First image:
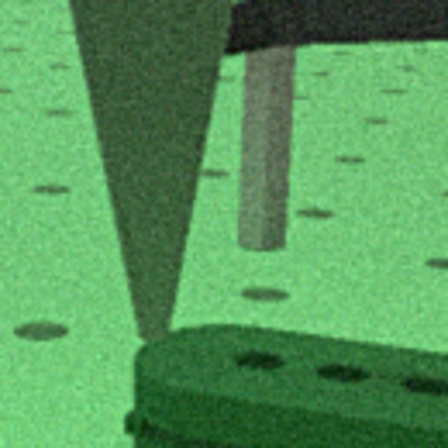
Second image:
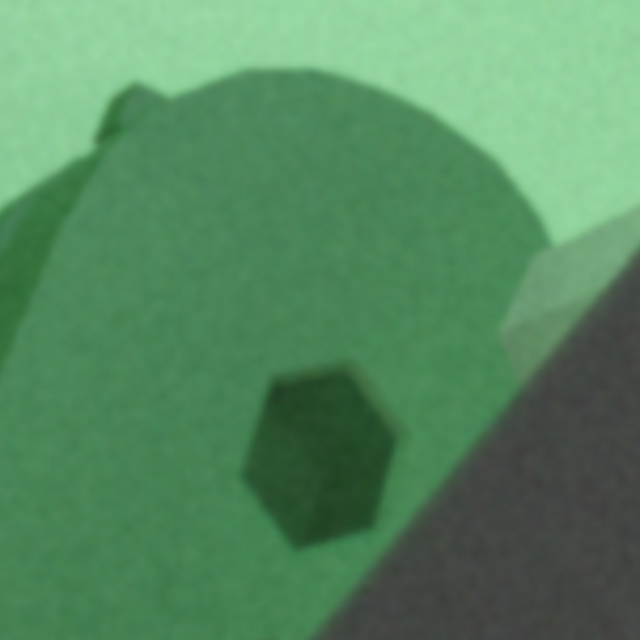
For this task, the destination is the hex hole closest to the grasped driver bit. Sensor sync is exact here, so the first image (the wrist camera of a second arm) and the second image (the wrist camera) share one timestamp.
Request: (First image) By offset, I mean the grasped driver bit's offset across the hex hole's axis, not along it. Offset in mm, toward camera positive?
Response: -1.3 mm

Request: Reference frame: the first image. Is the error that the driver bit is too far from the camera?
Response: Yes

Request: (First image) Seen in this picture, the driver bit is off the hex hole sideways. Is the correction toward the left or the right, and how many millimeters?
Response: Toward the right, 0.8 mm

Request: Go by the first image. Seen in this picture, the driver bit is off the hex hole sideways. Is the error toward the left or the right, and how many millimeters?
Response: Toward the left, 0.8 mm
